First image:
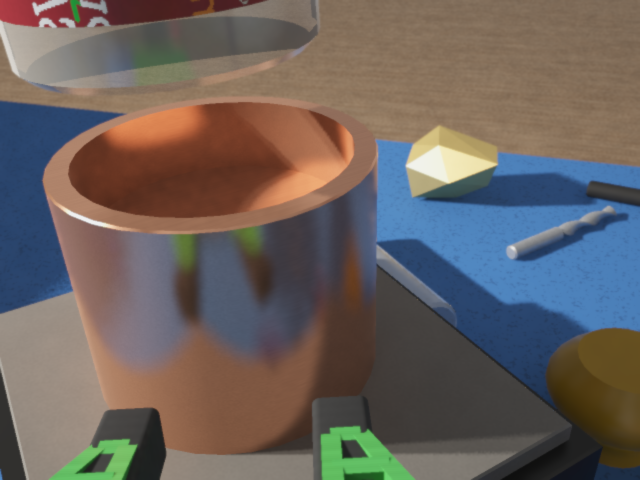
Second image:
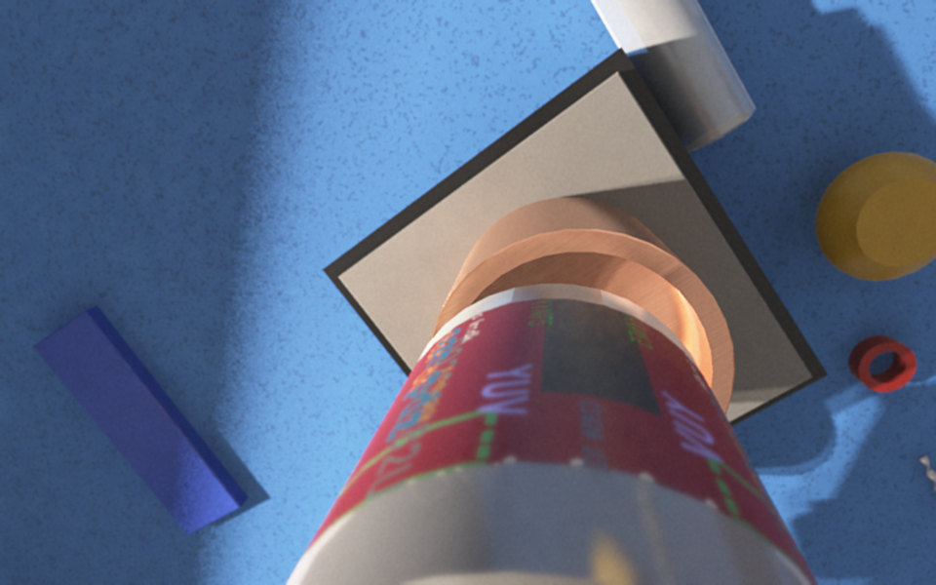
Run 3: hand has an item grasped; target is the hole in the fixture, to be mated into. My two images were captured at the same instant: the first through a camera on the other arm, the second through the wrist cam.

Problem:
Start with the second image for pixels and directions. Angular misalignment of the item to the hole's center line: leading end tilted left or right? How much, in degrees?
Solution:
2° right

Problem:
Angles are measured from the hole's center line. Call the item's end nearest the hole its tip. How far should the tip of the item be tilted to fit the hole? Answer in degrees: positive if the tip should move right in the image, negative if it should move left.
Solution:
-2°

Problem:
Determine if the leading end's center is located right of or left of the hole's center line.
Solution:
Left

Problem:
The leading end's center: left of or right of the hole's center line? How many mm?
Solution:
6.1 mm left
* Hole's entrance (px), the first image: (214, 149)
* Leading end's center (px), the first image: (172, 49)
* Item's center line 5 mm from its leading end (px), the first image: (167, 24)
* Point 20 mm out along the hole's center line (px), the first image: (203, 60)
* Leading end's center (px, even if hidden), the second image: (554, 425)
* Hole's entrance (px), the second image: (576, 379)
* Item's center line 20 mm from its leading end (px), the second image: (552, 481)
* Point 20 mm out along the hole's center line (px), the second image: (583, 419)
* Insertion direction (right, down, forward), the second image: [0.10, -0.28, 0.95]
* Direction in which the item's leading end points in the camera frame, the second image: [0.14, -0.28, 0.95]
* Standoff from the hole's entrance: 22.4 mm
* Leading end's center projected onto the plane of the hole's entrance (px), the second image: (551, 379)
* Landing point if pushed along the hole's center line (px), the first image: (187, 149)

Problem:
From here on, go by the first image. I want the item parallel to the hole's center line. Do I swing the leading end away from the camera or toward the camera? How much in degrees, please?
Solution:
1° away

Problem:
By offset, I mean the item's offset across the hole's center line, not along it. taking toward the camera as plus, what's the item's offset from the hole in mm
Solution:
-1.6 mm
